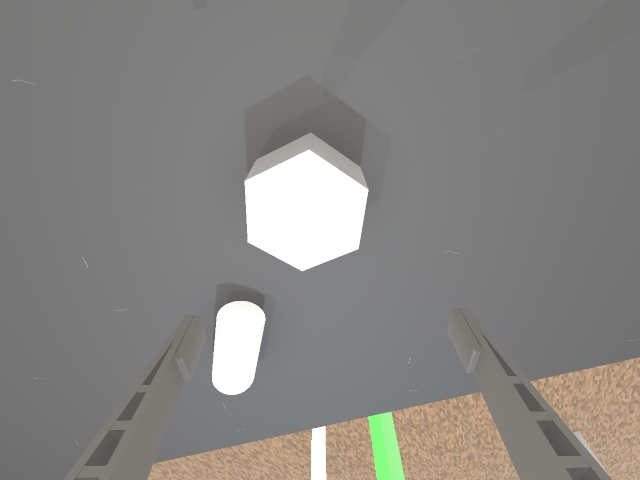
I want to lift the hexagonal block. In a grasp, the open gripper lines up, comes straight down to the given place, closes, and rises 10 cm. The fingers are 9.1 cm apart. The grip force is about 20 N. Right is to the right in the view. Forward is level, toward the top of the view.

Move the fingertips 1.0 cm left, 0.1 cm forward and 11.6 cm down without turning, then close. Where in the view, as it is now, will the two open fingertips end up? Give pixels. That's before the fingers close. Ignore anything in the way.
(242, 196) and (374, 192)

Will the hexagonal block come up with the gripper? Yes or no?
Yes
